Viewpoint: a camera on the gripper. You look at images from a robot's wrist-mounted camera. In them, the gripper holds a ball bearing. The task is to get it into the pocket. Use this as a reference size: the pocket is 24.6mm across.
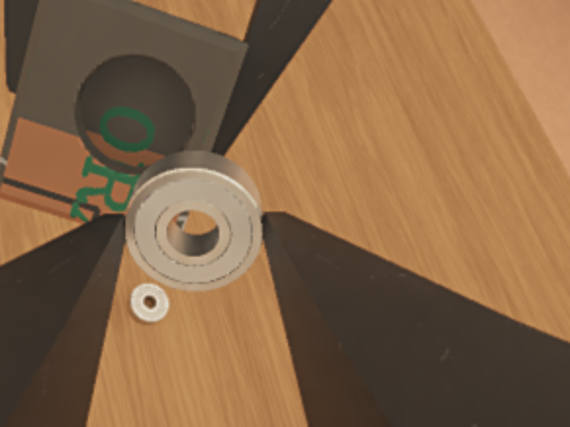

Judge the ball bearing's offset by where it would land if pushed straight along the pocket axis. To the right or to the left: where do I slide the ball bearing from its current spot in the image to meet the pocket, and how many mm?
To the left, 12.3 mm
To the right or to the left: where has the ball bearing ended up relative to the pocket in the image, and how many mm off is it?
To the right, 12.3 mm
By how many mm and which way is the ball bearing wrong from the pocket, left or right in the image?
12.3 mm right
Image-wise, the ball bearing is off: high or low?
Low
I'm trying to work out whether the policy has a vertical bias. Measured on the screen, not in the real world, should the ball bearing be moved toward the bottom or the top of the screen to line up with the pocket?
Top
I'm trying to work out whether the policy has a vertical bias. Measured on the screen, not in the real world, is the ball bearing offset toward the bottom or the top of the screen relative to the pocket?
Bottom
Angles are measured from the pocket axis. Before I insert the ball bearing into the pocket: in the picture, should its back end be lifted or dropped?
Lifted
